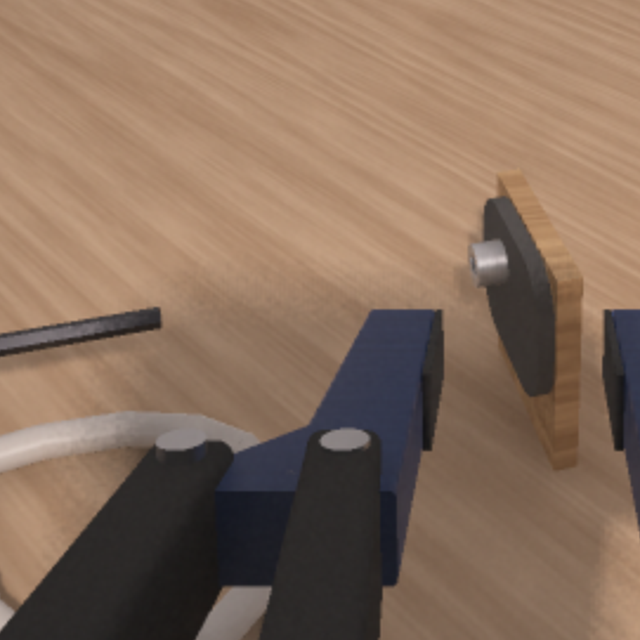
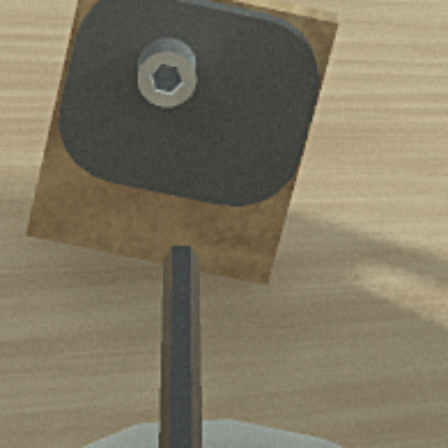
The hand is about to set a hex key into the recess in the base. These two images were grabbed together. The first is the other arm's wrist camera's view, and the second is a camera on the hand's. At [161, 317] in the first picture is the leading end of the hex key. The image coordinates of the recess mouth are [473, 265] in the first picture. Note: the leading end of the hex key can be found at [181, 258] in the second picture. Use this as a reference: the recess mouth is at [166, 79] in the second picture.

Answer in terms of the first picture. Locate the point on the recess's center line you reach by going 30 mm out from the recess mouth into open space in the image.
[296, 296]
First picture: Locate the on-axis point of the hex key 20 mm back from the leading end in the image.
[26, 340]
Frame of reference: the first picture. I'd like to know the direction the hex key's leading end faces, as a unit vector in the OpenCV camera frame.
[0.96, -0.13, 0.26]
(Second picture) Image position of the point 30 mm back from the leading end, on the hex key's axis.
[180, 432]
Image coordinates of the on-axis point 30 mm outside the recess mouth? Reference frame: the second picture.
[164, 178]
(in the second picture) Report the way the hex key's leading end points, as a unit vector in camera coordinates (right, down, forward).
[0.00, -0.30, 0.96]
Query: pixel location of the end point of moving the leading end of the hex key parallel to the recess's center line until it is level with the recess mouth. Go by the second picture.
[182, 69]
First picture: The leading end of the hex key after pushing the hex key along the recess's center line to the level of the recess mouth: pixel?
[475, 262]
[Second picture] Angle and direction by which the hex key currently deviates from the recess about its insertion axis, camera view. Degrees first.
13° counterclockwise
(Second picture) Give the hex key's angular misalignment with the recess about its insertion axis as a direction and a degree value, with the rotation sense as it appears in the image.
anticlockwise 13 deg
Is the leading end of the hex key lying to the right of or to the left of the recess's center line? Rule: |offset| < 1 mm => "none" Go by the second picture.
right
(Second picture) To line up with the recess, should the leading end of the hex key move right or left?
left
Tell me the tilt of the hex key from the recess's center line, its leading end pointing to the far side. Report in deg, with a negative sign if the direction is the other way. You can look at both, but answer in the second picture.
0
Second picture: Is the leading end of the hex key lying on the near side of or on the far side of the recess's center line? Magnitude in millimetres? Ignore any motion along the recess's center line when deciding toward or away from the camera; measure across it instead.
near side, 1.4 mm
